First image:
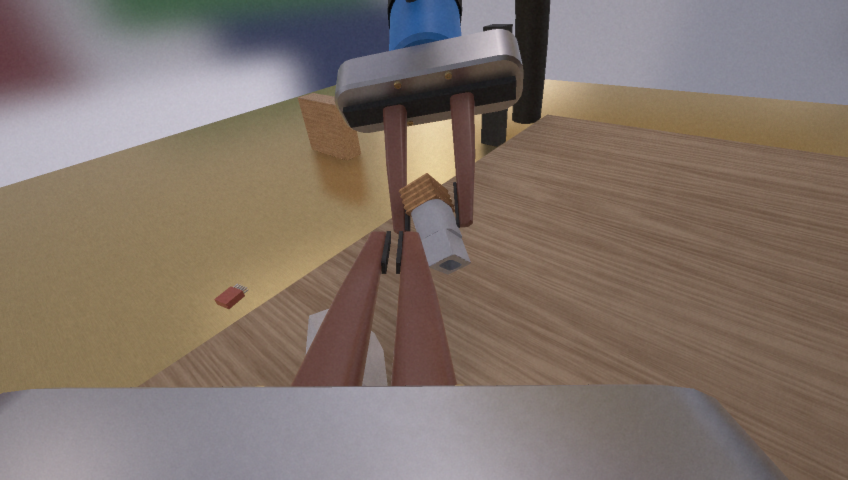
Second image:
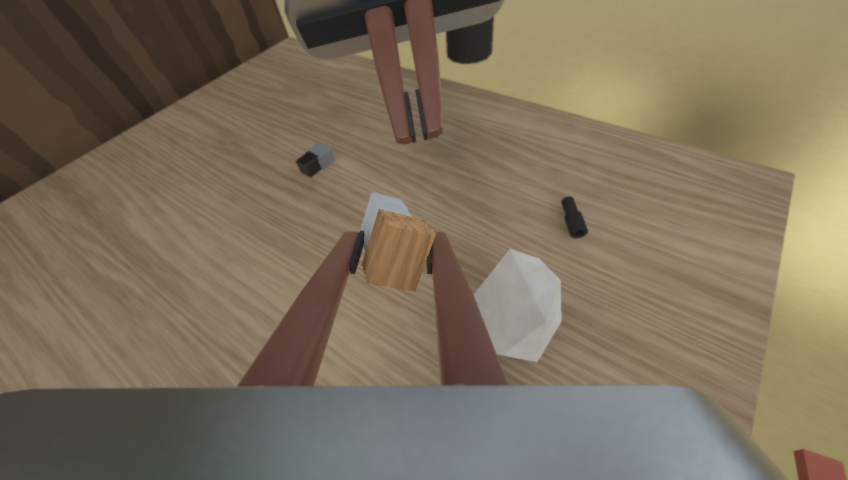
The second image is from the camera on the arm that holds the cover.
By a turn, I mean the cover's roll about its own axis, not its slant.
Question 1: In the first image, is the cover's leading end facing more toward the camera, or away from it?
Toward

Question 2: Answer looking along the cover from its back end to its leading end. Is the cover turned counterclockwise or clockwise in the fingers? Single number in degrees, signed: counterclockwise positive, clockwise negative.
-19
